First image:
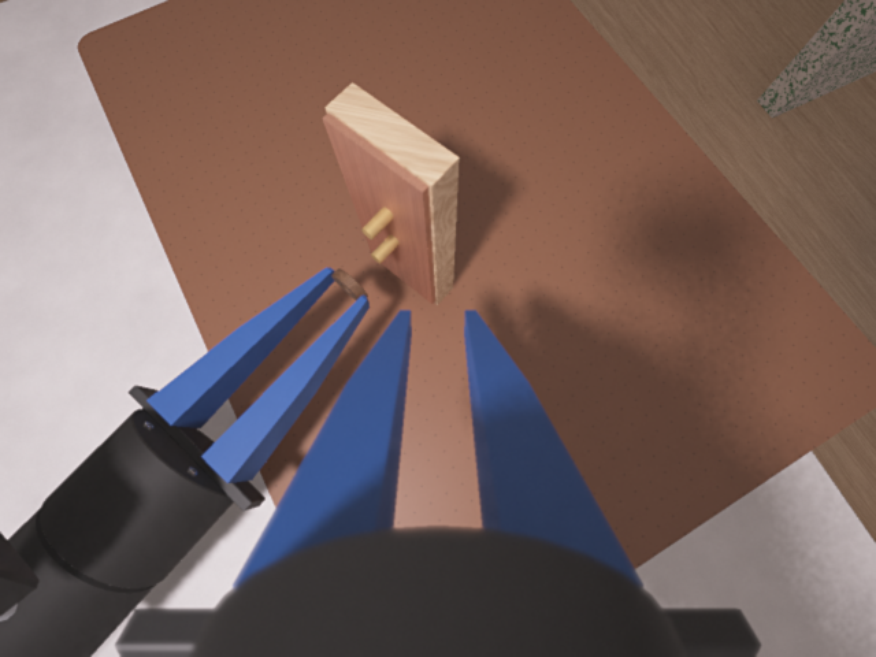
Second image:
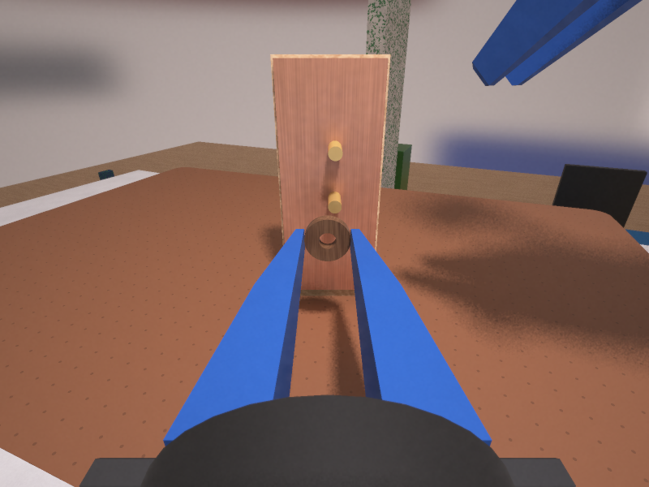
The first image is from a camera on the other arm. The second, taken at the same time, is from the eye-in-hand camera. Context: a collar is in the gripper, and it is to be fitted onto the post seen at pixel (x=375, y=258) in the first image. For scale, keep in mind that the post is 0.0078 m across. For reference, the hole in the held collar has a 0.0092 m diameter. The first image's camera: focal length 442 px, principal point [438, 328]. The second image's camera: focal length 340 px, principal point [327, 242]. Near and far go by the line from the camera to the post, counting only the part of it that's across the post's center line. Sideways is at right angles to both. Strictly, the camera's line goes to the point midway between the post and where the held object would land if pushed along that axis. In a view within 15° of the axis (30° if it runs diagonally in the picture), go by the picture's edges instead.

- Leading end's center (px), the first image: [353, 282]
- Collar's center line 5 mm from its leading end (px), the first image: [347, 288]
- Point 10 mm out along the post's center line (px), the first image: [364, 270]
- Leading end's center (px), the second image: [327, 236]
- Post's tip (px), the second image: [334, 207]
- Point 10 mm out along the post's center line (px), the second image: [335, 213]
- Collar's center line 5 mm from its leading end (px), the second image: [327, 240]
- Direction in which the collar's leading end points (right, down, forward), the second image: [0.01, -0.45, 0.89]
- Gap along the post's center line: 17.8 mm
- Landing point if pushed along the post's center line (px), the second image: [327, 223]
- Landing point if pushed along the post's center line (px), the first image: [373, 261]

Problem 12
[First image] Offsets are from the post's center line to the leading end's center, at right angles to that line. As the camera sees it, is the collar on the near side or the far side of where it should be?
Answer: the far side

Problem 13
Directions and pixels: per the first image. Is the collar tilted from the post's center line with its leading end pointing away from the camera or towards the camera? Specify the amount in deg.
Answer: Towards, 0.3 degrees
